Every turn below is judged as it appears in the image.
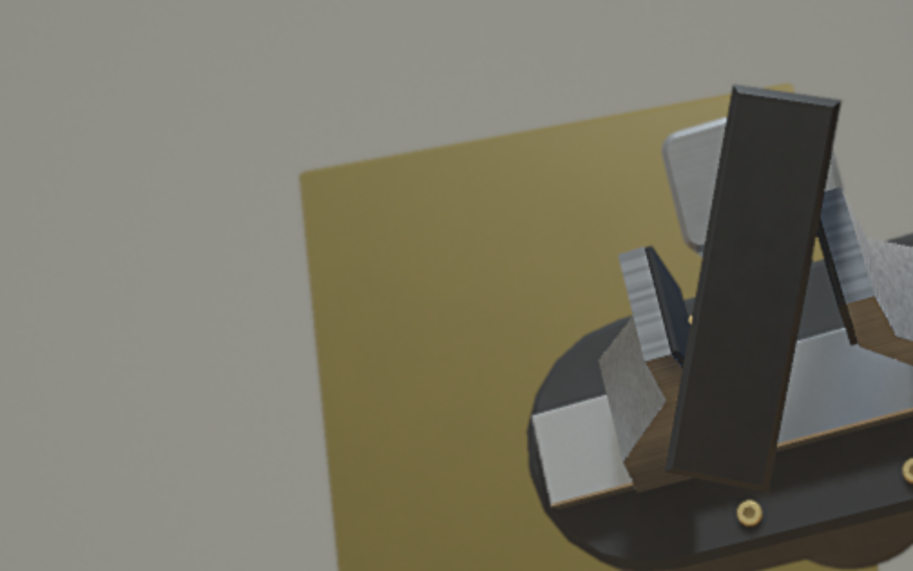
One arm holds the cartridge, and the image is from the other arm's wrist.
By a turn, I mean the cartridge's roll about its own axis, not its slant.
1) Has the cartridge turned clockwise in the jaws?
Yes
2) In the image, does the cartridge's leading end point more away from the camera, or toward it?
Toward
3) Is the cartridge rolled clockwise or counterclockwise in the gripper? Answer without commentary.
Clockwise
